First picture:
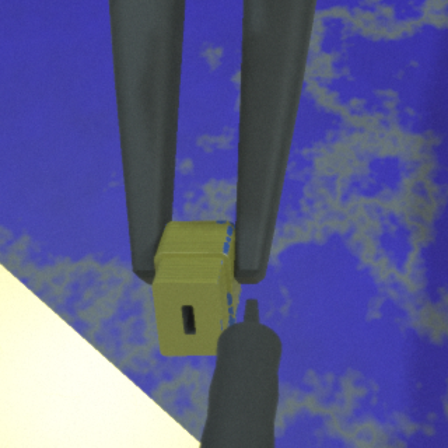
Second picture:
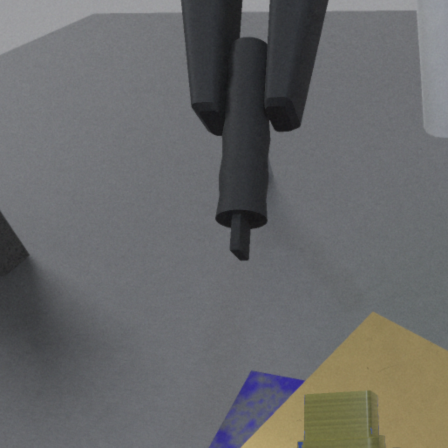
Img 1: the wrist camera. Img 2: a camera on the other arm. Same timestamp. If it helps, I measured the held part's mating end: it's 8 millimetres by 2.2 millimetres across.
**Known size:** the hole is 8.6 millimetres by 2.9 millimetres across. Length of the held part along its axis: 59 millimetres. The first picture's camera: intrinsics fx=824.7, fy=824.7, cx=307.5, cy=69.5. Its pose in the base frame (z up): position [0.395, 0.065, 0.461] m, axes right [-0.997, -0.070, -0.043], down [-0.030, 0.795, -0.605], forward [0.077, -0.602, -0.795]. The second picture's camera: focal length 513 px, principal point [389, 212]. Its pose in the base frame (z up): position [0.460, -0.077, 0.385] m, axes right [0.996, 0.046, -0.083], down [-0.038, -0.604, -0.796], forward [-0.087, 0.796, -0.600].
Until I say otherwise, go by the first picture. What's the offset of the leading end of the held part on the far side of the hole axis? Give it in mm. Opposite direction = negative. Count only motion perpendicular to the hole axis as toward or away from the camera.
-29.3
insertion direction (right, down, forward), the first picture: [0.03, -0.38, 0.92]
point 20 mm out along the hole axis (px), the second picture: [342, 315]
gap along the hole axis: 29.9 mm
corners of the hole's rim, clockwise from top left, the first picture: [180, 305], [193, 305], [196, 334], [184, 334]
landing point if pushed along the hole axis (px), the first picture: [266, 227]

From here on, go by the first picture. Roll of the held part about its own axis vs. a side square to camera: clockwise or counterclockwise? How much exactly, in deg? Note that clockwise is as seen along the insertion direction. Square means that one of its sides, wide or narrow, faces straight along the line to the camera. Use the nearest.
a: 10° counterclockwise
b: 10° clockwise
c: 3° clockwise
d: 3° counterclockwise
a
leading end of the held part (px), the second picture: [239, 255]
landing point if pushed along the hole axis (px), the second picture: [230, 393]
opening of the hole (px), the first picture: [188, 320]
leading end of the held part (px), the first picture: [253, 314]
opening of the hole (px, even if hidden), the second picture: [343, 394]
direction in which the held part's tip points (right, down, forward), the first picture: [0.02, -0.40, 0.92]
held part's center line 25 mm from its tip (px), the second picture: [245, 160]

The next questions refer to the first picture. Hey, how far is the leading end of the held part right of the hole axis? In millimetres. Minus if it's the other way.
+13.1

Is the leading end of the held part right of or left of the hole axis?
right

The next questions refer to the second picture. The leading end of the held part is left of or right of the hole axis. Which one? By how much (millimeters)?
25.1 mm left

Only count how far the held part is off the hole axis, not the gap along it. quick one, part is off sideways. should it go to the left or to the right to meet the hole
to the right
